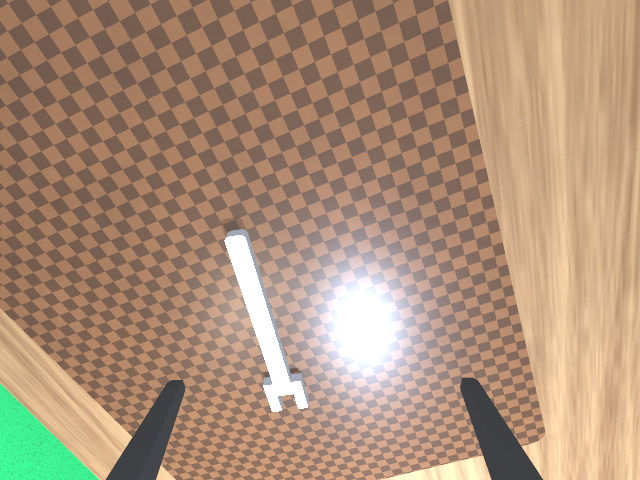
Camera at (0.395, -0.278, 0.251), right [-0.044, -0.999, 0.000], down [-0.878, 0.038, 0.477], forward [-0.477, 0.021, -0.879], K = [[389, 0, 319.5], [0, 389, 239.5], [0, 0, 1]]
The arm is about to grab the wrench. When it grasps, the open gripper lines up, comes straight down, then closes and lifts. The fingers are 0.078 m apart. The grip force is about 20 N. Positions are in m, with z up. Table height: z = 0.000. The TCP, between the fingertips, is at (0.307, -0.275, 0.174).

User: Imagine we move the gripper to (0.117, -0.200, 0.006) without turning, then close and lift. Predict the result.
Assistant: A finger hits the wrench on the way in.

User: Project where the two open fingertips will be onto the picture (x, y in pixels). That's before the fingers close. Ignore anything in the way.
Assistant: (204, 384) and (290, 383)

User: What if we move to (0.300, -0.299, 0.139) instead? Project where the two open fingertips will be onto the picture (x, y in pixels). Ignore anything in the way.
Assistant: (282, 319) and (494, 317)

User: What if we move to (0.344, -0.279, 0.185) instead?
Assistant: (152, 304) and (519, 301)
